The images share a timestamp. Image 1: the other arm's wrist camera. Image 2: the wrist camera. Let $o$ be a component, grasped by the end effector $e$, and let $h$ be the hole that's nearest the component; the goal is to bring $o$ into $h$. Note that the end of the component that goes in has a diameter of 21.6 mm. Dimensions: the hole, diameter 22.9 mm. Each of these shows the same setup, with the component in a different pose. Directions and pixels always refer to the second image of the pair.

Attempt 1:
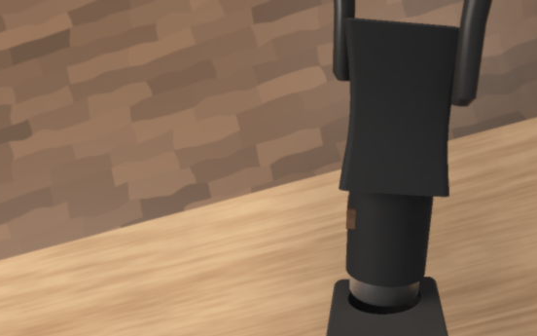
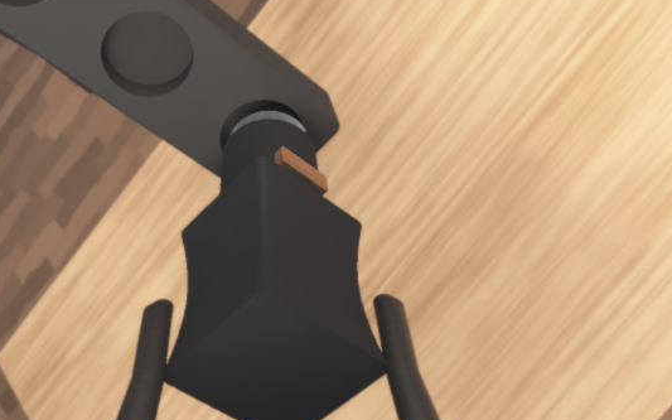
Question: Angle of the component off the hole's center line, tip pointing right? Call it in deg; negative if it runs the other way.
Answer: 5
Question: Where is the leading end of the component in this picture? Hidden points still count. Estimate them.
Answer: (268, 143)
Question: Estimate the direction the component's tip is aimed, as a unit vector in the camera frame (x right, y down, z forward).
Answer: [0.00, -0.54, 0.84]

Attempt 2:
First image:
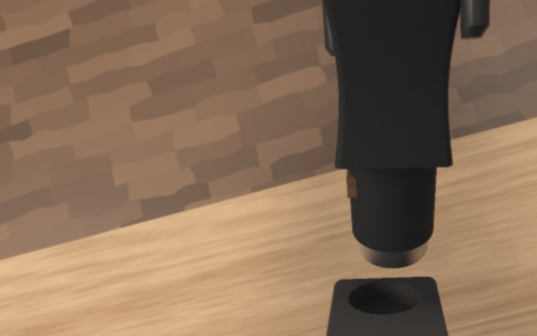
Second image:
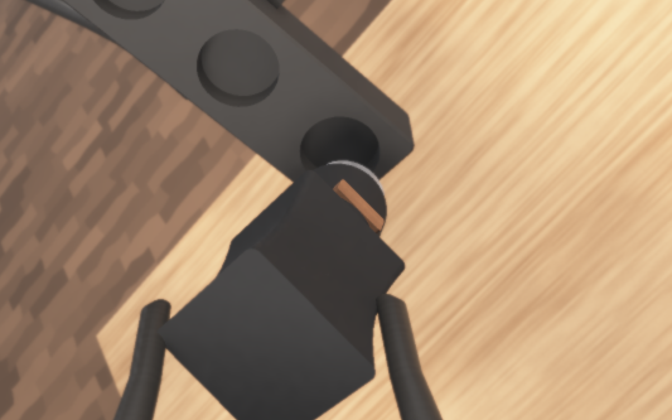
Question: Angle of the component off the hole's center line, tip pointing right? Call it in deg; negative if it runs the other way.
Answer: 12
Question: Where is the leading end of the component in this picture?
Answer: (346, 196)
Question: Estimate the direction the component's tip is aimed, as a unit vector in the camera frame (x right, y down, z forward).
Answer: [0.31, -0.30, 0.90]

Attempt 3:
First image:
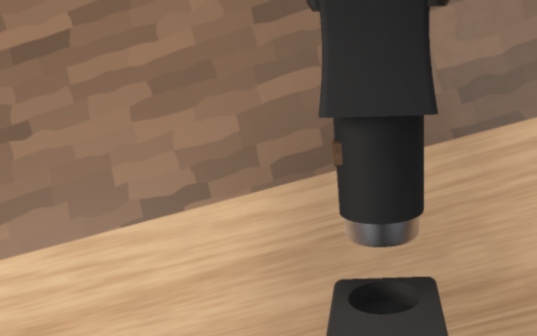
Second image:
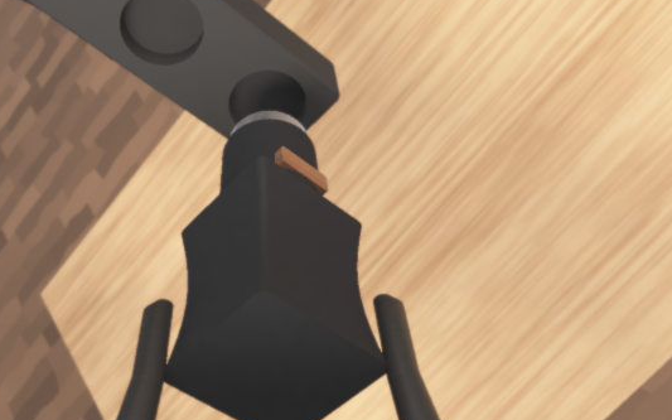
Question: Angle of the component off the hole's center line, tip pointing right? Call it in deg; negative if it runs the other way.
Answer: 0
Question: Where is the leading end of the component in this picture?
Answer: (268, 143)
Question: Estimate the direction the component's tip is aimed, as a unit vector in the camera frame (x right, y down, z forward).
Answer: [0.00, -0.54, 0.84]

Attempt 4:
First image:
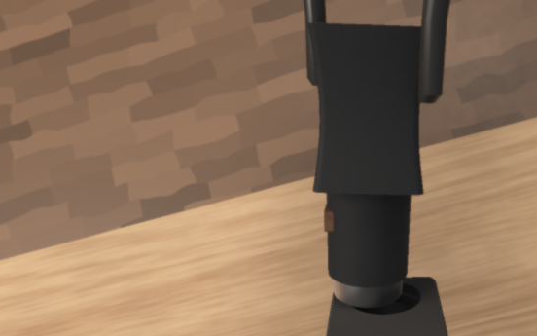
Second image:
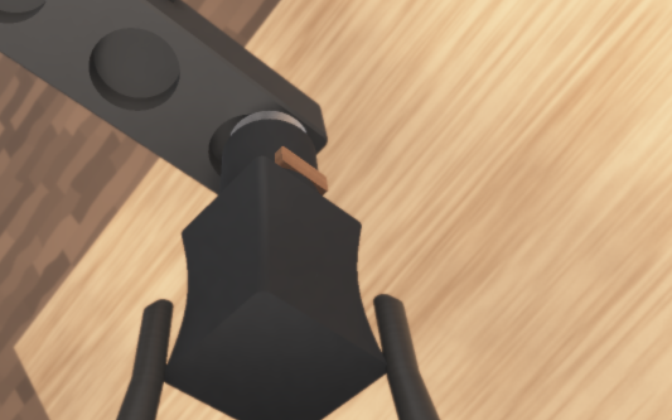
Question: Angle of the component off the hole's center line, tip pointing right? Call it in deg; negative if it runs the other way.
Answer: 2
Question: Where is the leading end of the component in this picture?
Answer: (268, 143)
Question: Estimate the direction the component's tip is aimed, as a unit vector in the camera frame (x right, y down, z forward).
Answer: [0.00, -0.54, 0.84]

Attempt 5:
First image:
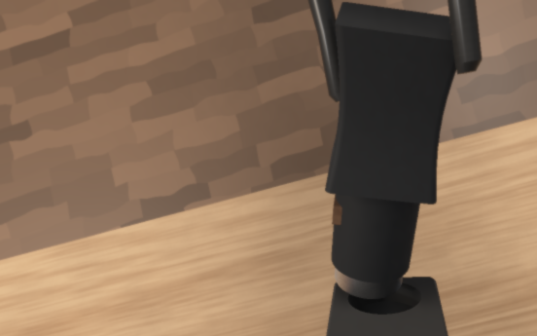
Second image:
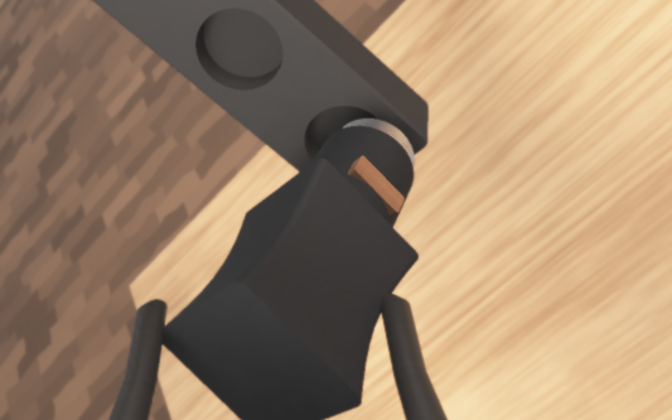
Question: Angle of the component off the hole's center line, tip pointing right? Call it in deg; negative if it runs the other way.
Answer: 13
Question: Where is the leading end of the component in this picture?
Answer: (374, 152)
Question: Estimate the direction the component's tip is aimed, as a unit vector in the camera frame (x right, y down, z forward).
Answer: [0.41, -0.50, 0.76]
